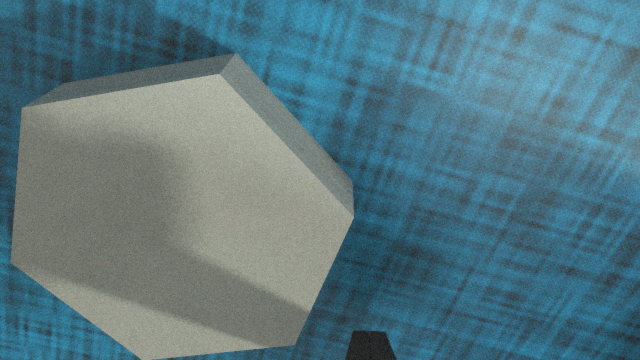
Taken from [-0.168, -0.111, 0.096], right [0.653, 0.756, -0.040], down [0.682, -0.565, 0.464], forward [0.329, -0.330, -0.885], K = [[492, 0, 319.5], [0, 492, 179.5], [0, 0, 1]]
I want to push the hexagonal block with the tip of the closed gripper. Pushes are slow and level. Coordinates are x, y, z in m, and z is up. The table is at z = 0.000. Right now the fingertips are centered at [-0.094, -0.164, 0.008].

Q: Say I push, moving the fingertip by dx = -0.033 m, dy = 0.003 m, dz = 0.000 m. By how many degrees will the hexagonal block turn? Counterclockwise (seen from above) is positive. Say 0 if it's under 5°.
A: 12
